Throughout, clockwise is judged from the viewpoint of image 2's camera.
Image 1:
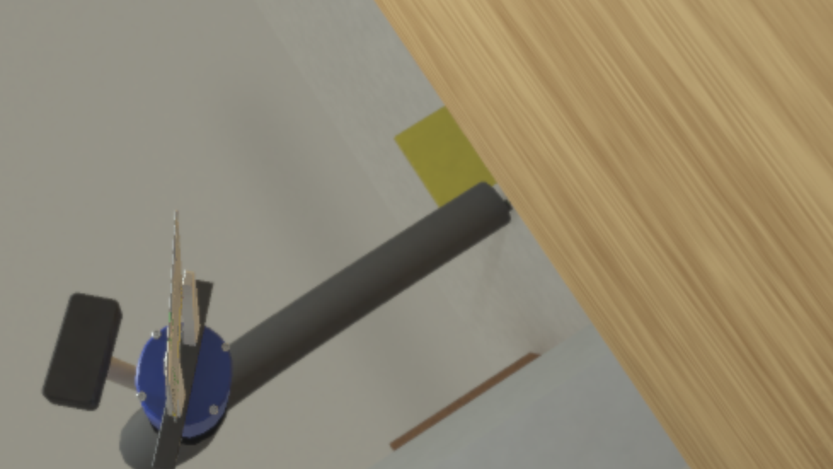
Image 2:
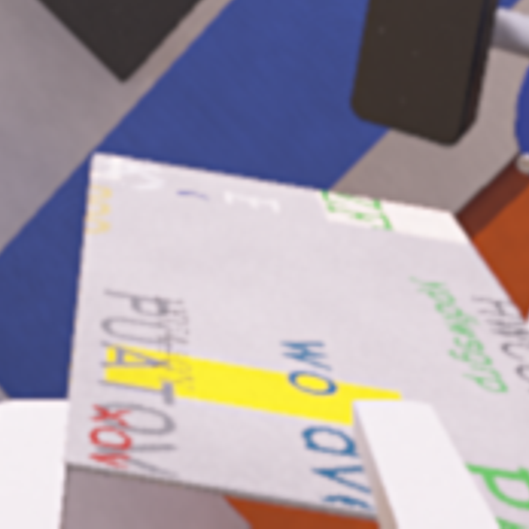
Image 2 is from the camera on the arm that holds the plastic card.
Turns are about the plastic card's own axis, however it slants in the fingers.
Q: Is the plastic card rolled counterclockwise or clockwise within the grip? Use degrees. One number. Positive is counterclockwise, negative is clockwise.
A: -10
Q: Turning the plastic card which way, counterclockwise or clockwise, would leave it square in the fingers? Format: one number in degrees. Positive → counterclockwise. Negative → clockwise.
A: 10
